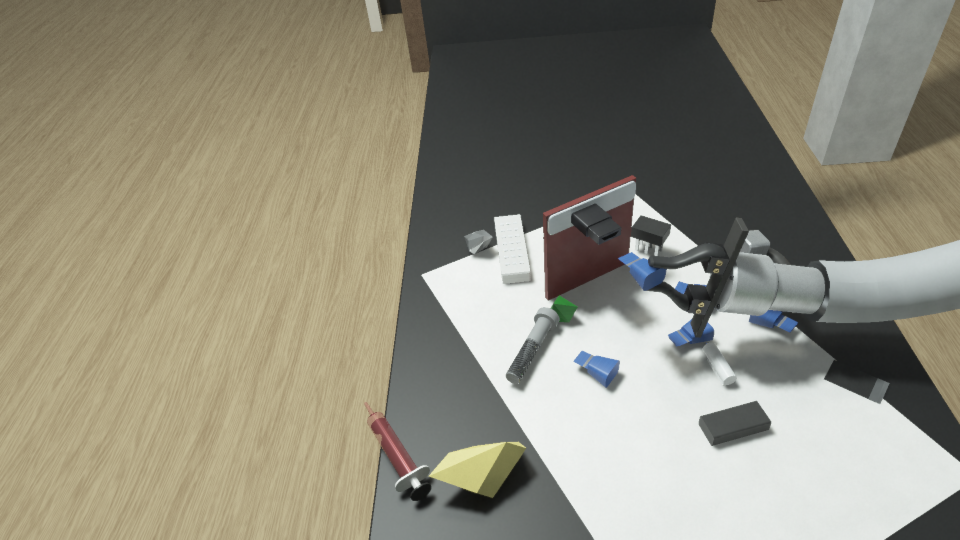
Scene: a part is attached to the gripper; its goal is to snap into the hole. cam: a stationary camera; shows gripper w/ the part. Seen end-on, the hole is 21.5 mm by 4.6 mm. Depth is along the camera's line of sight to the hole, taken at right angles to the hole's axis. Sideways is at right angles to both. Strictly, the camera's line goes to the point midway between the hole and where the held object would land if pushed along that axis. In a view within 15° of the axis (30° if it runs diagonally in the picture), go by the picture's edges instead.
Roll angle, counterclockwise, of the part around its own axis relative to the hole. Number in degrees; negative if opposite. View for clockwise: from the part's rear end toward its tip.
-5
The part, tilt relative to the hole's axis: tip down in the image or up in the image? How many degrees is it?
4 degrees down
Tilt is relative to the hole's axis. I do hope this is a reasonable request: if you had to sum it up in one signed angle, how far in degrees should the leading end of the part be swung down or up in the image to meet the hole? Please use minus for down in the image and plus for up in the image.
+4°
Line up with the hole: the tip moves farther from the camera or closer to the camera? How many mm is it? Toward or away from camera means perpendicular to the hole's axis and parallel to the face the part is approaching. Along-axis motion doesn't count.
1.7 mm farther
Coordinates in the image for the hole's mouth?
(610, 236)
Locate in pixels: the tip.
(624, 256)
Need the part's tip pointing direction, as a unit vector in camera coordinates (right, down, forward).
[-0.55, -0.53, 0.65]
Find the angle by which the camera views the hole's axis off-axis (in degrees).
54
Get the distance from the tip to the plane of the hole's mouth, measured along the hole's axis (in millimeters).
29.0
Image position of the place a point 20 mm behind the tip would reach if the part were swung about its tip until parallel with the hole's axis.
(638, 268)
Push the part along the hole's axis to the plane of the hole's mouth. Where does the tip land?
(605, 239)
